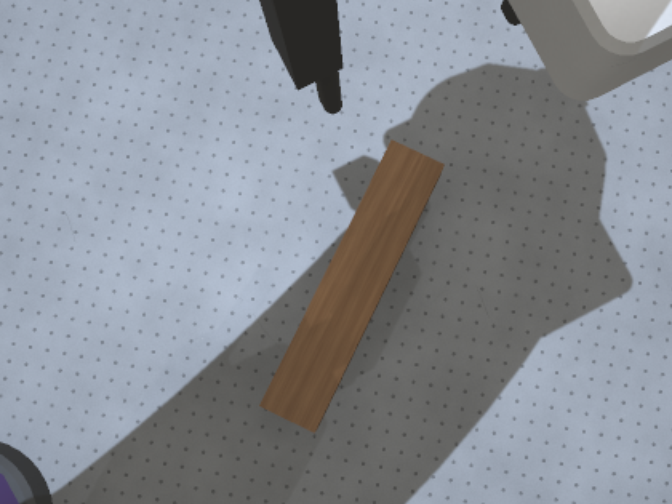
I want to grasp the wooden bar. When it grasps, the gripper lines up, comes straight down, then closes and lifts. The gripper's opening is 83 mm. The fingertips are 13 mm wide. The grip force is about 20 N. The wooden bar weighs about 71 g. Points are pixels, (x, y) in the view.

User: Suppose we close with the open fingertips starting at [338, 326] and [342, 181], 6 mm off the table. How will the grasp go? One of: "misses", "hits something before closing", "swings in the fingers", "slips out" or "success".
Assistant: hits something before closing
